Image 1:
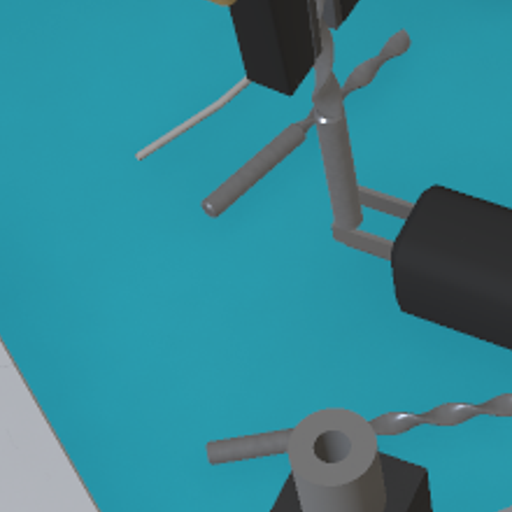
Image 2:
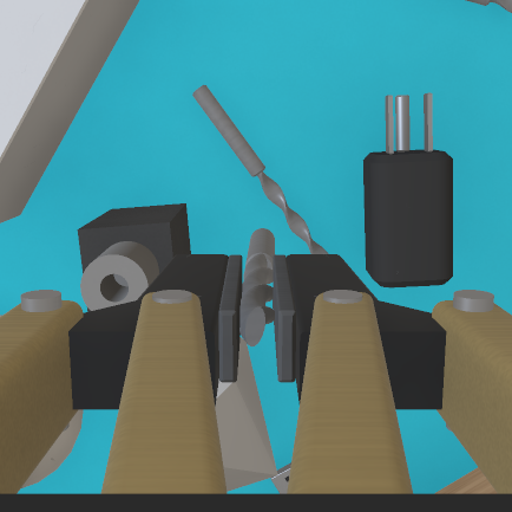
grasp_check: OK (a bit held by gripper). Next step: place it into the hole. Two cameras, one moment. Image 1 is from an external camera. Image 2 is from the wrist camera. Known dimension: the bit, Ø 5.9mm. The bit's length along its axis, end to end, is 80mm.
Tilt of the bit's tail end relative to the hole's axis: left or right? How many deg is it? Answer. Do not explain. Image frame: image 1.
0.6 degrees left
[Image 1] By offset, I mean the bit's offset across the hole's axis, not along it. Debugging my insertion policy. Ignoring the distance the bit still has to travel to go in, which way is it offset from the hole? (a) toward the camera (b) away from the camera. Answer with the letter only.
b
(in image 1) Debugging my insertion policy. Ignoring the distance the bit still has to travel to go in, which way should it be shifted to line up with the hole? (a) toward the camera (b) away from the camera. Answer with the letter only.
a
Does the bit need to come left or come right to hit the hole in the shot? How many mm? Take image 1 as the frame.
Left, 11.8 mm
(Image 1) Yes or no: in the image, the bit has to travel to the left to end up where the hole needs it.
Yes
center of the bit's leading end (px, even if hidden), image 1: (348, 220)
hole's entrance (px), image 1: (332, 446)
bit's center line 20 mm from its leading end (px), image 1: (338, 160)
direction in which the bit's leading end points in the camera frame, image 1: [0.06, 0.49, 0.87]
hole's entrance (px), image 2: (114, 288)
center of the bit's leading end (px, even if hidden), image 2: (262, 240)
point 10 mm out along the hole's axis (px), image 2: (107, 296)
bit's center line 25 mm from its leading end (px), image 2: (261, 258)
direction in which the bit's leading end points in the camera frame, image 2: [0.02, -0.20, 0.98]
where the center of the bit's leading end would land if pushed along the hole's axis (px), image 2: (262, 229)
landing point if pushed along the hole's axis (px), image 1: (357, 273)
